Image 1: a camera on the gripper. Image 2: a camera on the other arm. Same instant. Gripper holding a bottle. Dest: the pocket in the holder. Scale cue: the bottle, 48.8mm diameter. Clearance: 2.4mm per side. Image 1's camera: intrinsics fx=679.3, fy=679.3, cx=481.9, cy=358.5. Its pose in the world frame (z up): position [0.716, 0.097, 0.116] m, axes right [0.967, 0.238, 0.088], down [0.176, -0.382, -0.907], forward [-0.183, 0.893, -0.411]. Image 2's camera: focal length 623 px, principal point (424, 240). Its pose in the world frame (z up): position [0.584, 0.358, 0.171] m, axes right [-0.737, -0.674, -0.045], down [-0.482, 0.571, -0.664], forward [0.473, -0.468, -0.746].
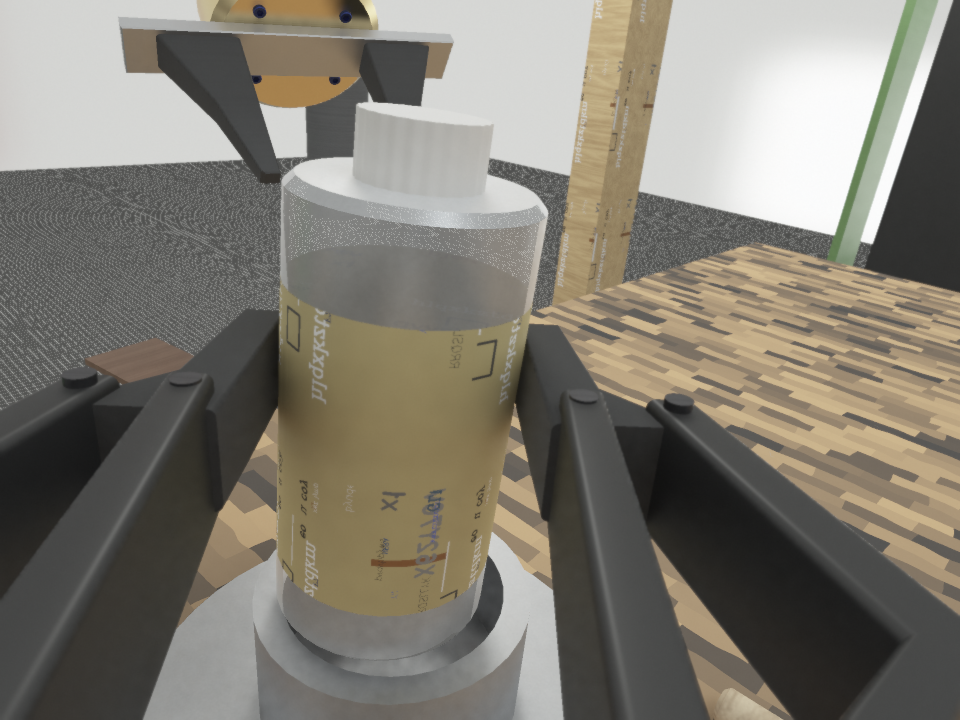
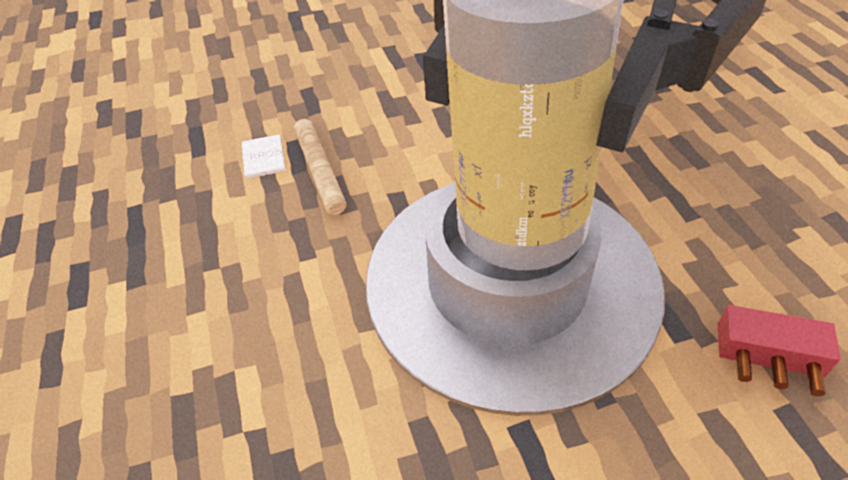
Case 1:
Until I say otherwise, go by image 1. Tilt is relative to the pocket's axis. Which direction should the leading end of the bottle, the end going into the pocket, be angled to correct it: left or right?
right
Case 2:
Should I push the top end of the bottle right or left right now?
Left
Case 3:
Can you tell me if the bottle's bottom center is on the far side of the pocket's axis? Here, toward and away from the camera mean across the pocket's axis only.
no
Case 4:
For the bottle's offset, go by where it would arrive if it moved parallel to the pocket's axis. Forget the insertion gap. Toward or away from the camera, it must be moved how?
Away from the camera
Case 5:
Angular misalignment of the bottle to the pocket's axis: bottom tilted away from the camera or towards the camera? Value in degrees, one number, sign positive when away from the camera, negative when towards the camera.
0
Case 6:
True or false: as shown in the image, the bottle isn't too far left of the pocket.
False
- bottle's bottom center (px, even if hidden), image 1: (380, 584)
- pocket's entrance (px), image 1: (395, 585)
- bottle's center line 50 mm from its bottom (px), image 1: (397, 404)
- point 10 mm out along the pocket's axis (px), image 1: (397, 553)
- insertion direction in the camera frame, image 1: [-0.09, 0.91, 0.41]
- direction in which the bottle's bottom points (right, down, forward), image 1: [-0.14, 0.90, 0.41]
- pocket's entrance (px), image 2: (512, 225)
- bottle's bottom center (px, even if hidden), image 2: (522, 224)
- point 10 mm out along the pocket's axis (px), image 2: (513, 207)
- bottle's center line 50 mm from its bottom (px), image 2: (526, 116)
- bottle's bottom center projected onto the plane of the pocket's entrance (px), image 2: (522, 226)
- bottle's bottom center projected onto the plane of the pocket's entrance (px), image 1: (380, 587)
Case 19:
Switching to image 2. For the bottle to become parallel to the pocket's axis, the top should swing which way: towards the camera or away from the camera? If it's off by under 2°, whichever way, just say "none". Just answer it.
none
